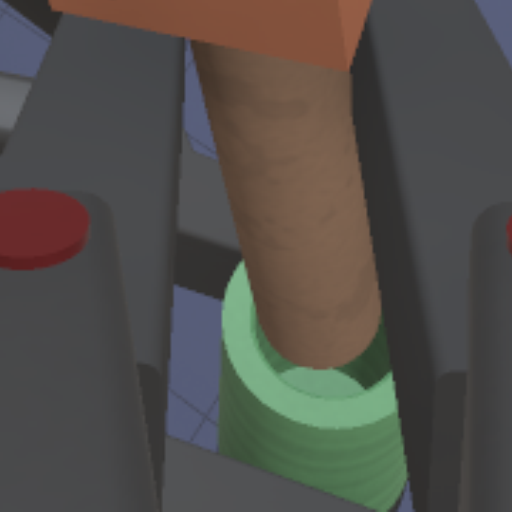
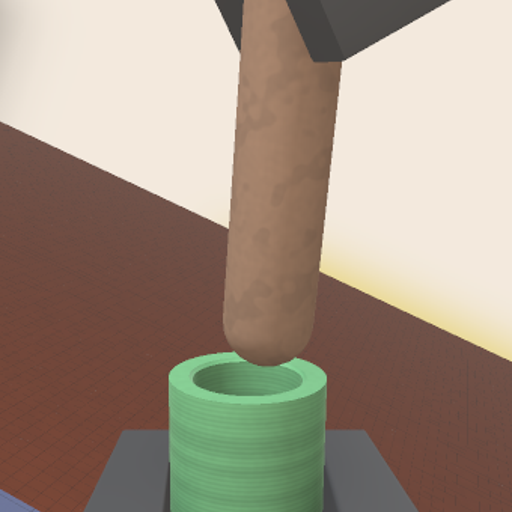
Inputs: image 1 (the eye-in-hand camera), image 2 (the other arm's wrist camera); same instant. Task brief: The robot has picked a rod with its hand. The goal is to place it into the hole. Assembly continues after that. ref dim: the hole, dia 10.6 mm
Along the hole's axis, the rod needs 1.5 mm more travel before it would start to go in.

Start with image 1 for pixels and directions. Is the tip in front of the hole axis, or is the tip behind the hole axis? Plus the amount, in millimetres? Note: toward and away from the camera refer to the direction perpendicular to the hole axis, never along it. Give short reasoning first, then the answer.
Image 1: tip at (324, 331), hole at (329, 320)
Image 2: tip at (264, 361), hole at (247, 375)
Let g be the gap along the axis, d the offset away from image 1's camera, and s the offset to the right in image 1
s ≈ -0.3 mm
In image 1 it looks -0.7 mm out along the axis: 0.46 g + 0.89 d = -0.7
In image 2 it looks 1.4 mm out along the axis: 0.94 g - 0.07 d + 0.32 s = 1.4
Solving: g = 1.5 mm, d = -1.5 mm
Answer: in front, 1.5 mm
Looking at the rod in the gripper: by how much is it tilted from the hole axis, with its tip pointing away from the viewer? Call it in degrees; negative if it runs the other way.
2
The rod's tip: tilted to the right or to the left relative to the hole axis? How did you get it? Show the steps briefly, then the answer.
Tip at (324, 331)
30 mm back along its center line: (276, 81)
If it were straight, that would be at (355, 75)
The difference has a component of 78.0 px to the left
At about 17.61 px/mm, that's 78.0 / 17.61 = 4.4 mm
Its rear end leans asin(4.4 / 30) = 8° that way, so its tip points to the right
Answer: right
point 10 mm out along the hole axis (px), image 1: (338, 246)
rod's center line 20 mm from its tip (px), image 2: (282, 155)
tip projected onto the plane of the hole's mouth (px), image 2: (264, 375)
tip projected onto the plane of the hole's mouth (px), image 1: (323, 341)
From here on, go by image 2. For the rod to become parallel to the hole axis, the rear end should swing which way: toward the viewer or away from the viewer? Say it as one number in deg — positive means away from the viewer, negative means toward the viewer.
8
